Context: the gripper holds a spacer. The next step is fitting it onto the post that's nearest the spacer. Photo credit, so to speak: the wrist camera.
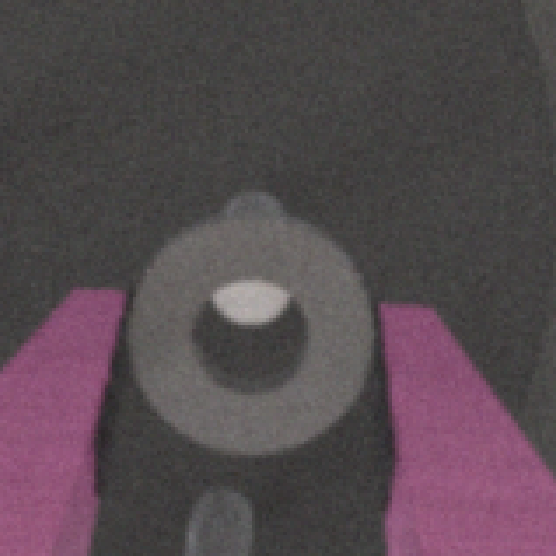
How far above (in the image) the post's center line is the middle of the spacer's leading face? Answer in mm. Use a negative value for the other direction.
-2.7
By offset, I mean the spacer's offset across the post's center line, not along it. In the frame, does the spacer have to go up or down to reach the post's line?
It has to go up in the frame.
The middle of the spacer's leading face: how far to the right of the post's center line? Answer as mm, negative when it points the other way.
0.3
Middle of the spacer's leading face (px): [251, 324]
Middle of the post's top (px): [250, 285]
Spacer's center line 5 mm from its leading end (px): [251, 335]
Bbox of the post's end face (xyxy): [210, 245, 291, 324]
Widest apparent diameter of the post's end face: 81 px
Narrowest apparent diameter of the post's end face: 78 px
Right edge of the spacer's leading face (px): [369, 326]
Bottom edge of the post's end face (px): [250, 324]
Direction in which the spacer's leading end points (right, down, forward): [0.07, -0.25, 0.97]
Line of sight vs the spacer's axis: 14.5°
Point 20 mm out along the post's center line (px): [248, 326]
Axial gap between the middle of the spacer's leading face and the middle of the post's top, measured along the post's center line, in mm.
Can't tell exactly when looking along the axis: probably 6 to 23 mm. A side view would settle it.
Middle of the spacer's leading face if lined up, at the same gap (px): [249, 302]
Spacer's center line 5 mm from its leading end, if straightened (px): [251, 335]
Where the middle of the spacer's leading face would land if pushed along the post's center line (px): [252, 306]
